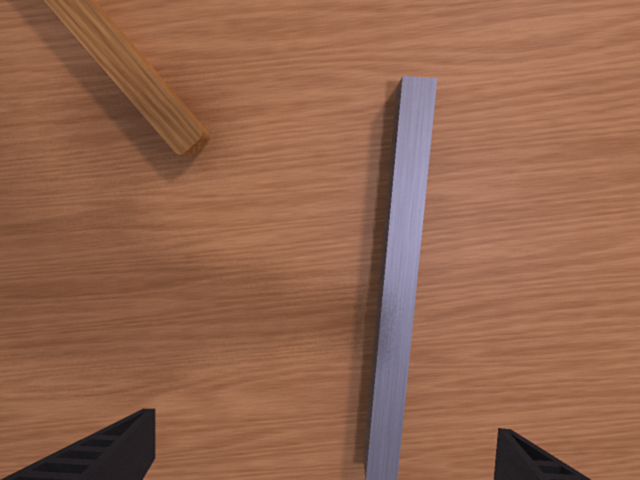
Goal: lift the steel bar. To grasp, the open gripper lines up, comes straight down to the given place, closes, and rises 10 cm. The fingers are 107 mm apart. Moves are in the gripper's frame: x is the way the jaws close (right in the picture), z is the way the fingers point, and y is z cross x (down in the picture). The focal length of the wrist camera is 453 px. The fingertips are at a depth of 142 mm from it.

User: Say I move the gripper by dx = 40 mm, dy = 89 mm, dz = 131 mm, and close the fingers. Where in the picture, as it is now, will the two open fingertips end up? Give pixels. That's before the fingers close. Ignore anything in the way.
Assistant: (301, 460) and (474, 470)

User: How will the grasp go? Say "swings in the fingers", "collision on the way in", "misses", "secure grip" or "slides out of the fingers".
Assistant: swings in the fingers
